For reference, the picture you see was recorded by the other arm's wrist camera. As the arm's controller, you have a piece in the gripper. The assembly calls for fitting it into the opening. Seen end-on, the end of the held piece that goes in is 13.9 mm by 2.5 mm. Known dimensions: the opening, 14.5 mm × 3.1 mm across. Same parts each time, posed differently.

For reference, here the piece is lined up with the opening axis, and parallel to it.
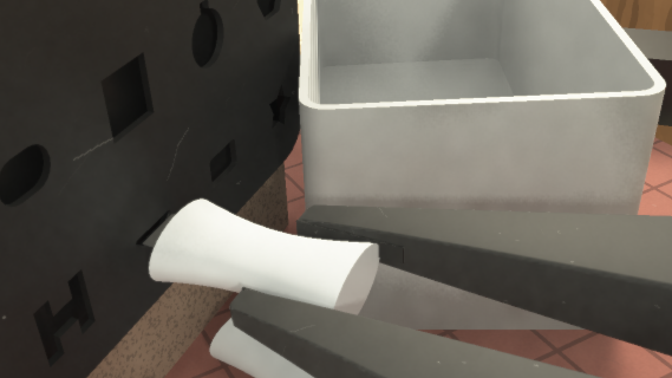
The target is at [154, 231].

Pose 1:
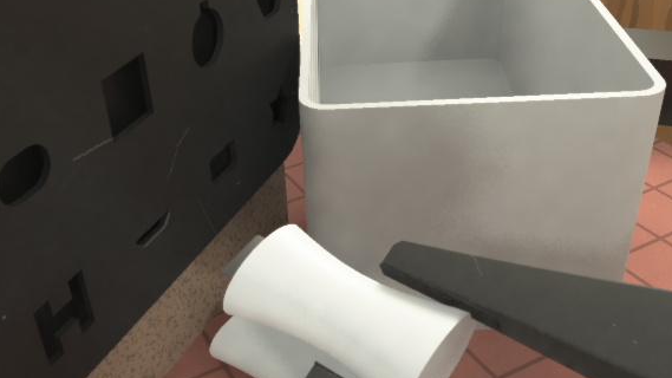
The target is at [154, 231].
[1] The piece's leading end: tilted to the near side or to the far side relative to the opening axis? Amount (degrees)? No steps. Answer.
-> far side, 7°
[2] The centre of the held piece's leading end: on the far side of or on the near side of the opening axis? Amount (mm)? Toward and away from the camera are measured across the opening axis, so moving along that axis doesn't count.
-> 0.0 mm
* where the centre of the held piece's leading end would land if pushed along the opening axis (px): [154, 231]

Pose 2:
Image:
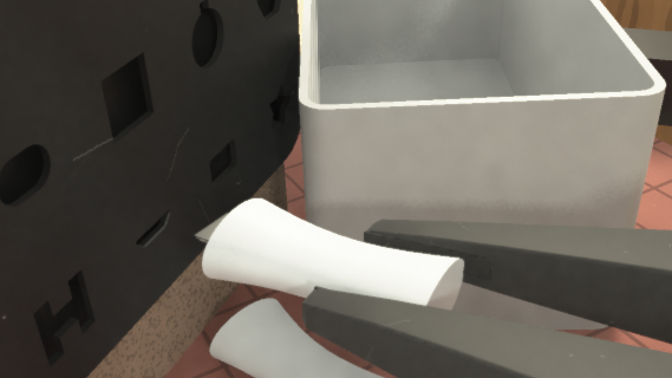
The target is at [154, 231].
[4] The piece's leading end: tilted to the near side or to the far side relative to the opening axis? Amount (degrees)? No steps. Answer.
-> far side, 1°
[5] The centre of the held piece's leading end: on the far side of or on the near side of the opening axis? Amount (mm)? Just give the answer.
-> near side, 12.5 mm
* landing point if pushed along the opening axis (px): [132, 206]

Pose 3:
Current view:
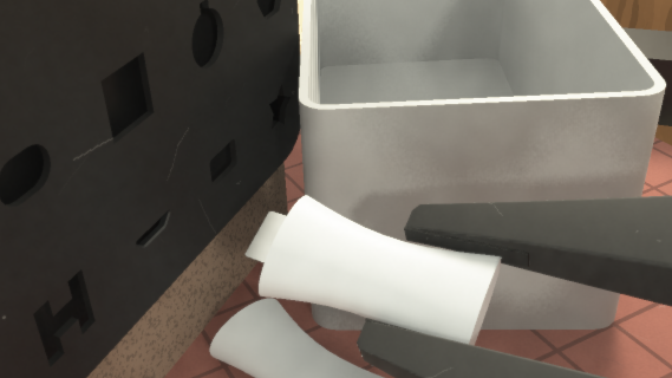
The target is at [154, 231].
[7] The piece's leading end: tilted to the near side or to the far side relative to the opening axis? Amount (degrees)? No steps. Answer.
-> near side, 4°
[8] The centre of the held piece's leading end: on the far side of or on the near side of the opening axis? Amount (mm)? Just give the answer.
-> far side, 1.9 mm
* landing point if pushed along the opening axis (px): [164, 210]

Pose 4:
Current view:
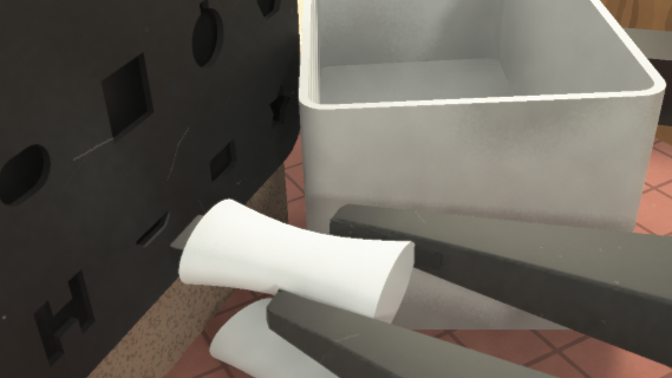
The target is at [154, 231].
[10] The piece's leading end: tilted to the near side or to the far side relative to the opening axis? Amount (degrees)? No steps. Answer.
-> near side, 1°
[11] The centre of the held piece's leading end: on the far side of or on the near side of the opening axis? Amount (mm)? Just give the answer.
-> near side, 1.2 mm
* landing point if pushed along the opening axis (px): [153, 224]
